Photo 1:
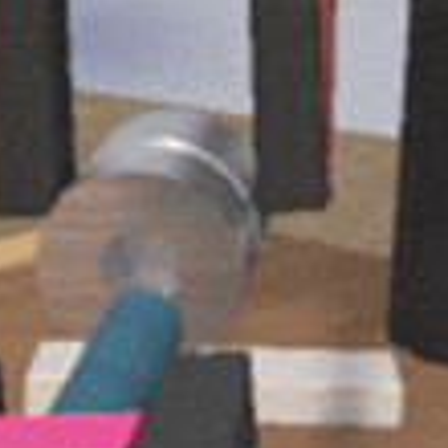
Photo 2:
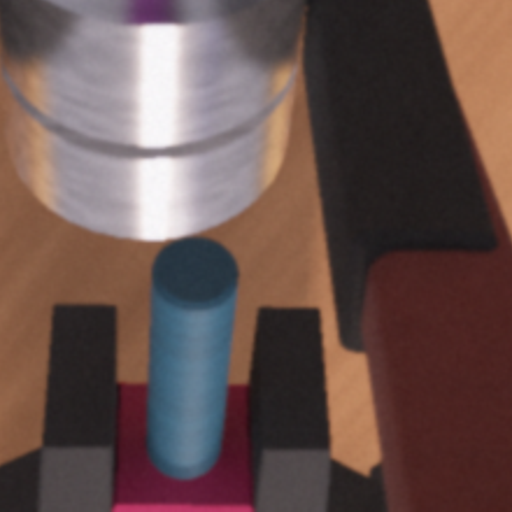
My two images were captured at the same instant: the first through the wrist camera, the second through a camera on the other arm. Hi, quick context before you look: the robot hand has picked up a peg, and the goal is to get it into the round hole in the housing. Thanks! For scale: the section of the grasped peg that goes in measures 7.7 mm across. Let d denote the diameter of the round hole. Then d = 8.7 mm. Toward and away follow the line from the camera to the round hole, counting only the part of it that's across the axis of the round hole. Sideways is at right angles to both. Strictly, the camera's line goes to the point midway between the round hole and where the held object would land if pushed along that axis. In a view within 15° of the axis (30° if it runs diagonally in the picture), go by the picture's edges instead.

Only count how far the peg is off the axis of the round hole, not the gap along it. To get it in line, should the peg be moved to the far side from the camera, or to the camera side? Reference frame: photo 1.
To the far side from the camera, 4 mm.

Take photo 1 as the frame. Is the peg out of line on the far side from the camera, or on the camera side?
On the camera side, 4 mm.

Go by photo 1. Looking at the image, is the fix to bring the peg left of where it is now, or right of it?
The fix is to bring it left.

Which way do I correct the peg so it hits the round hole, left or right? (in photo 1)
left

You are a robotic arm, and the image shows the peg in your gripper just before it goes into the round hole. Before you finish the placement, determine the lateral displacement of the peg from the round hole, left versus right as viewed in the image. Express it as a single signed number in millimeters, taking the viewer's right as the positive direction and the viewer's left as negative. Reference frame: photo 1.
+3 mm
